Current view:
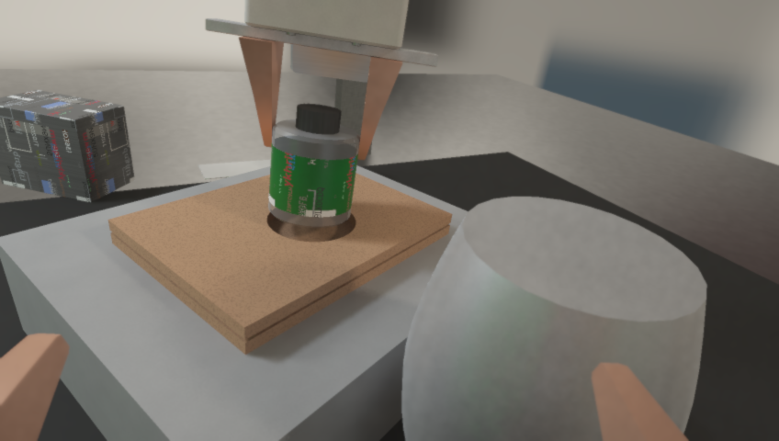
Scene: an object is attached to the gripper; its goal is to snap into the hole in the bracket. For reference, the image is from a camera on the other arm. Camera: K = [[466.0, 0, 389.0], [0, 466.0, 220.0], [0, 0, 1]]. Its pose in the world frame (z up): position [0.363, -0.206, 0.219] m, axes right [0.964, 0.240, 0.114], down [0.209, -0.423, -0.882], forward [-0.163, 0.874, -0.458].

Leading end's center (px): [309, 212]
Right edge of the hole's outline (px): [355, 221]
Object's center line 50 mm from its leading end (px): [317, 133]
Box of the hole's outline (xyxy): [266, 200, 355, 242]
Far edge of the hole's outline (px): [312, 200]
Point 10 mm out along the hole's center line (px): [312, 205]
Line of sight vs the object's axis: 67 deg
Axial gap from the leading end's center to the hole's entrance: 3.3 mm
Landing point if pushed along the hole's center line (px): [309, 216]
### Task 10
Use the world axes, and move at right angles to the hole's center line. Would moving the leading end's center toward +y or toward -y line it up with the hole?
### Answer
-y
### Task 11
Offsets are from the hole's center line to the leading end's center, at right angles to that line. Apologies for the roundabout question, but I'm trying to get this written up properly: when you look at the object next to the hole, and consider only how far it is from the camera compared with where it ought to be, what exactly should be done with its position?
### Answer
Move it closer to the camera
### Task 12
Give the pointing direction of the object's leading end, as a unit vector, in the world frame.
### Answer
[-0.02, -0.09, -1.00]
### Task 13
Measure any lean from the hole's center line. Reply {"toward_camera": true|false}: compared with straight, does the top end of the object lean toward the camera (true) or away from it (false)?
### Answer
{"toward_camera": false}
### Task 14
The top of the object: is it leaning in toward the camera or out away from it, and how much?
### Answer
Out away from the camera, 4 degrees
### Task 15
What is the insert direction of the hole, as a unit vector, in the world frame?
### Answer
[0.00, 0.00, -1.00]
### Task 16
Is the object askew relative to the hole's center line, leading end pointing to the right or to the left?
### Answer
Left
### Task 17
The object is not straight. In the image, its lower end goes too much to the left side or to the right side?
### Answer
left
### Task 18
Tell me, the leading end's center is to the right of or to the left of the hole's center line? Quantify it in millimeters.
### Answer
Left, 1.6 mm
